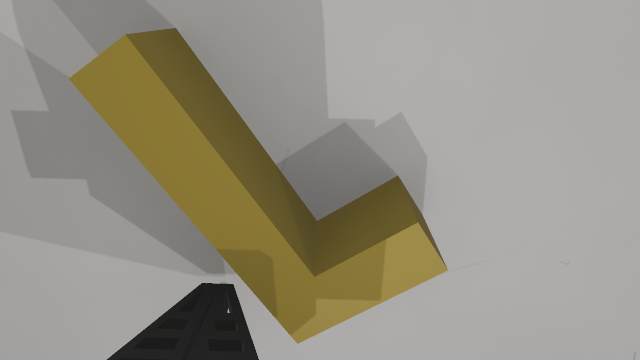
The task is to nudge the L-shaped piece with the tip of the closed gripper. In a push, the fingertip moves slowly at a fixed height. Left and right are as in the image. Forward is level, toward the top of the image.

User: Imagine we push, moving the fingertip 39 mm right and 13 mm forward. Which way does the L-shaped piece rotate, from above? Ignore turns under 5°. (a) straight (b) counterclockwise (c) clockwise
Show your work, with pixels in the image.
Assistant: The push goes from (218, 291) to (336, 259).
In the image, it goes mostly right.
The center of mass is at (274, 202). Projected to the push's height, it's at (277, 192).
The push's line passes below the center of mass.
Pushing right, below the center of mass, turns it counterclockwise.
Answer: b
